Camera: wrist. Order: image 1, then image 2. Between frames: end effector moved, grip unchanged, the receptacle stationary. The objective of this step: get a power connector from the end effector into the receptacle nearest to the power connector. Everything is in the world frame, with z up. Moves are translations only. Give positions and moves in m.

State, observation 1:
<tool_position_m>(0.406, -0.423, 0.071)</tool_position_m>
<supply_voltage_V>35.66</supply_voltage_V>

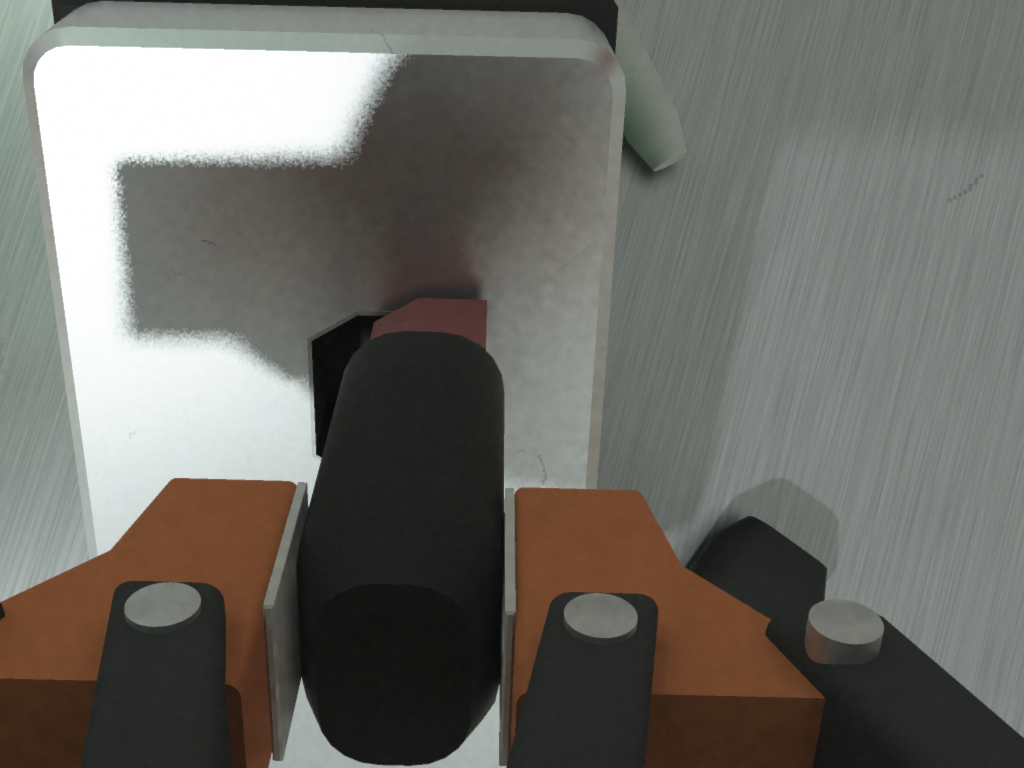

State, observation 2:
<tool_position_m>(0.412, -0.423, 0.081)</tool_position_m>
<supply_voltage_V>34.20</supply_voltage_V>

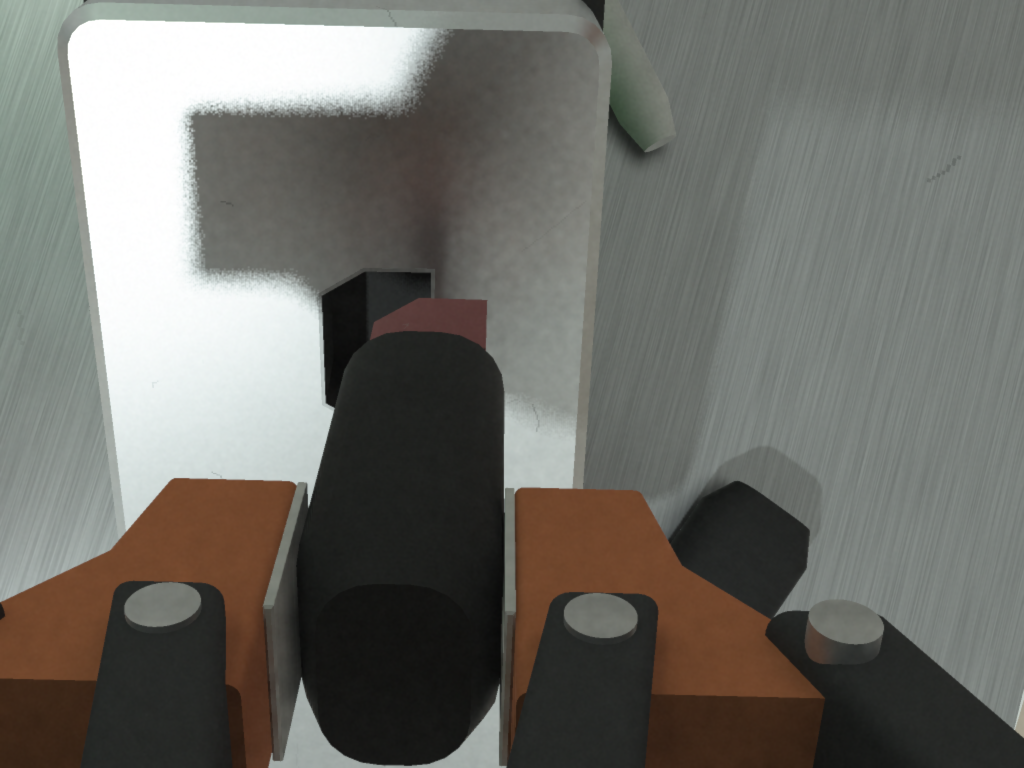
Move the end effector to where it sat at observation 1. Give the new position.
(0.406, -0.423, 0.071)

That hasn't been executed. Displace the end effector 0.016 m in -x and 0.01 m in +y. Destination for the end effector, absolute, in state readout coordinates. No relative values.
(0.396, -0.413, 0.081)
